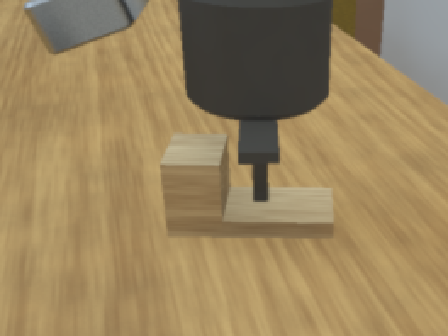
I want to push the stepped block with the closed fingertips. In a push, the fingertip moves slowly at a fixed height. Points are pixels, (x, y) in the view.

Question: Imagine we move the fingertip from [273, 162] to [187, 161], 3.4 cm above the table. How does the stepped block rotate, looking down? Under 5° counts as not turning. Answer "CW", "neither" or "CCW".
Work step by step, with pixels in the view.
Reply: In the view, it goes mostly left.
The center of mass is at [224, 193]. Projected to the push's height, it's at [222, 162].
The push's line passes through the center of mass.
Pushing left, through the center of mass, slides it with almost no turn.
Answer: neither
